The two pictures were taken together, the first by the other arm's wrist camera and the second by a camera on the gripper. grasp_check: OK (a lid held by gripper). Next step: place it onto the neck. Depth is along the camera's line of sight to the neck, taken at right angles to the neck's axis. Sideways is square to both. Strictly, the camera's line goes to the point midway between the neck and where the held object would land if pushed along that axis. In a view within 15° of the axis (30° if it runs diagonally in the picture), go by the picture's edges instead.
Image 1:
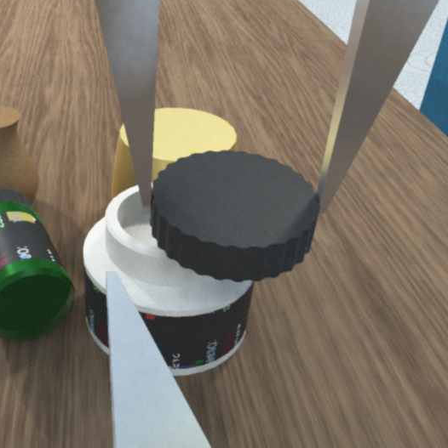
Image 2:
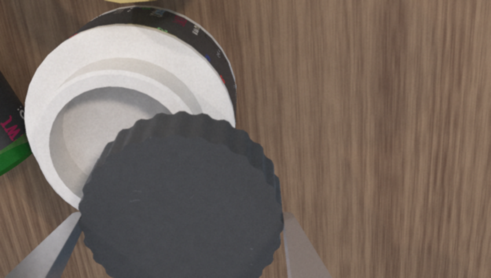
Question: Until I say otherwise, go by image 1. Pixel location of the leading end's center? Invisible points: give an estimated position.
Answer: (229, 226)

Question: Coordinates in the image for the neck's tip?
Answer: (171, 214)

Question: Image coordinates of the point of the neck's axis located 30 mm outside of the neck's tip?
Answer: (175, 151)

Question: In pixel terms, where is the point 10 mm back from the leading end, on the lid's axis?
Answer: (231, 205)

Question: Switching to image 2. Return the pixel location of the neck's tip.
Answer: (119, 152)

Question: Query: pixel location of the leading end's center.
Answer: (186, 197)

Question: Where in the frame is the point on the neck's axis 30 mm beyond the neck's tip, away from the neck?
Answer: (95, 200)

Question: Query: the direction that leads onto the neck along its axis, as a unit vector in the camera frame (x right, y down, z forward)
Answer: [0.00, -0.41, 0.91]

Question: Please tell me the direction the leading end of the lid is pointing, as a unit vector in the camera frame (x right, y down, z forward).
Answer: [0.01, -0.45, 0.89]

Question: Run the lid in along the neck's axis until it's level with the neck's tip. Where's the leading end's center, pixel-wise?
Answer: (188, 189)

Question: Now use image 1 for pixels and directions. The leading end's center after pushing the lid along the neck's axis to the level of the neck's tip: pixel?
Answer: (227, 236)

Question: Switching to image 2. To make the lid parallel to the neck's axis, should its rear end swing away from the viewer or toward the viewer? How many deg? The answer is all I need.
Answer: 3° toward

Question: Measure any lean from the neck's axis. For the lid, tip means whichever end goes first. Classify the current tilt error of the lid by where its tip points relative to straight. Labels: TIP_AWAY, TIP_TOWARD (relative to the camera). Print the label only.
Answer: TIP_TOWARD

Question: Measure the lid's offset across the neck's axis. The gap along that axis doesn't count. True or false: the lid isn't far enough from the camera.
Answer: False

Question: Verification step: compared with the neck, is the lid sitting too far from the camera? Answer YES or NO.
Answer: YES
